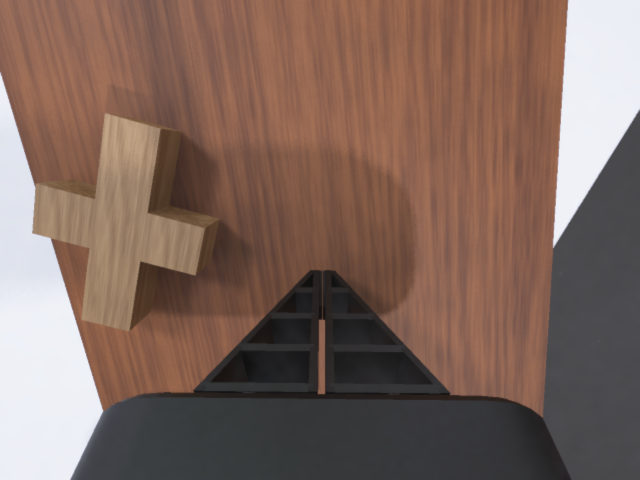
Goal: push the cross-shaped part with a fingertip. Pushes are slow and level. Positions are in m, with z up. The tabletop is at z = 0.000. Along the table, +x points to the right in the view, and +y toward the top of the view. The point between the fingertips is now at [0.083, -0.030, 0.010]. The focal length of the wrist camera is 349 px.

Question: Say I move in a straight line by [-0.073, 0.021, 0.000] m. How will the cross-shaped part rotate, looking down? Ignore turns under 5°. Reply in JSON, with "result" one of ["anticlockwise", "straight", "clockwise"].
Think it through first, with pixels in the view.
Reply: The push goes from [322, 277] to [135, 227].
In the view, it goes mostly left.
The center of mass is at [131, 225].
The push's line passes through the center of mass.
Pushing left, through the center of mass, slides it with almost no turn.
Answer: {"result": "straight"}
